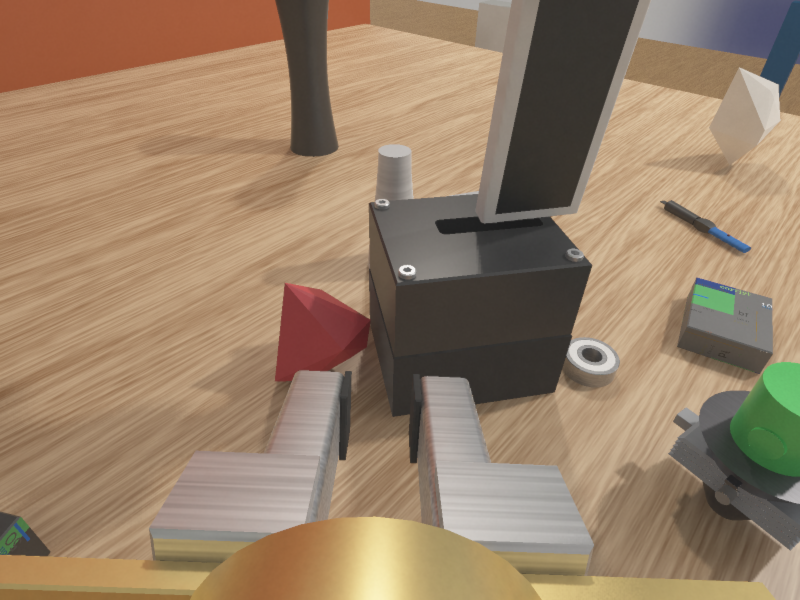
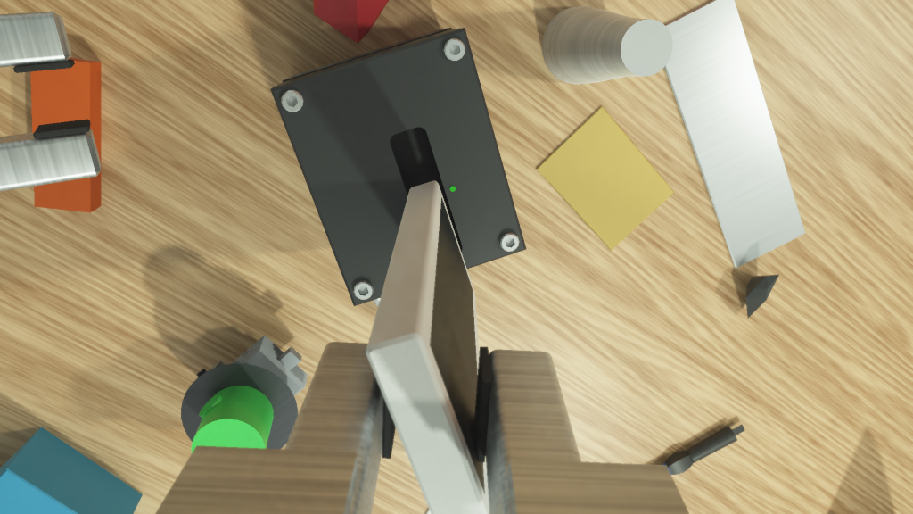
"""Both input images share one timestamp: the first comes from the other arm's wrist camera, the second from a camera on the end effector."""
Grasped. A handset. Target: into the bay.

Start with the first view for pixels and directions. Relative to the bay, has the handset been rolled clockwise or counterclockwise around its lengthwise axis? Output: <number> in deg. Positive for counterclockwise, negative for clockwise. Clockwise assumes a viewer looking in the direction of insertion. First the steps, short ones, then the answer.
Across its tip, its midline runs from (479, 217) to (571, 207)
Matched to the bay, that would run from (479, 217) to (571, 208)
So it's rolled about 1° counterclockwise
Answer: 1

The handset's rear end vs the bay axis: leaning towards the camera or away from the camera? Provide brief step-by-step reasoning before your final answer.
If it were straight, the handset would be seen about 62° from end-on
It's seen about 55° from end-on
Its rear end leans 62 - 55 = 7° towards the camera, so its tip points away from the camera
Answer: towards

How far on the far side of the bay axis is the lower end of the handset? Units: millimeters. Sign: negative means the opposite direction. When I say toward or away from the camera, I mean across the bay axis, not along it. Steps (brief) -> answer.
The first view: tip at (526, 212), bay at (489, 222)
The second view: tip at (443, 243), bay at (427, 196)
Let g be the gap along the axis, d the offset away from the first view's camera, and s the offset to the right in the first view
s ≈ 15.2 mm
In the first view it looks 6.4 mm out along the axis: 0.87 g + 0.49 d - 0.02 s = 6.4
In the second view it looks -0.9 mm across the axis (right is positive): 0.87 d - 0.49 s = -0.9
Solving: g = 3.5 mm, d = 7.5 mm
Answer: 7.5

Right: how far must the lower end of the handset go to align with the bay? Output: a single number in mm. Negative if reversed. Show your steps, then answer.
Tip at (526, 212), bay at (489, 222)
Gap along the axis ≈ 3.4 mm
Pushed straight in, it lands at (524, 219)
Its miss has a component of 34.7 px right
Scale that way ≈ 2.28 px/mm
Offset = 34.7 / 2.28 = 15.2 mm
Answer: -15.2

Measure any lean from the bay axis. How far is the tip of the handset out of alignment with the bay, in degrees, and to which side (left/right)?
3 degrees, left

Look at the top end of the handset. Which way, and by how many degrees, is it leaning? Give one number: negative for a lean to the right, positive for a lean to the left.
-3°

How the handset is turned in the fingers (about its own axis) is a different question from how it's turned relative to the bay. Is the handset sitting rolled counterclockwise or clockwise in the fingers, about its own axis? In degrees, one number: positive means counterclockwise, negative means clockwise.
21
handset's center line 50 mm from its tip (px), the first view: (554, 103)
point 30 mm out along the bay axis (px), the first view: (498, 158)
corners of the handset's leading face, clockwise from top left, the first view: (476, 211), (567, 202), (575, 213), (482, 223)
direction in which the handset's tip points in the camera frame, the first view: [-0.04, 0.69, 0.72]
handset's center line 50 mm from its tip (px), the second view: (440, 301)
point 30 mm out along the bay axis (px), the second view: (436, 218)
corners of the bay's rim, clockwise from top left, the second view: (387, 136), (424, 124), (464, 252), (430, 264)
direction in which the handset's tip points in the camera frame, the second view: [-0.01, -0.33, 0.94]
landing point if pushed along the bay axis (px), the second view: (442, 240)
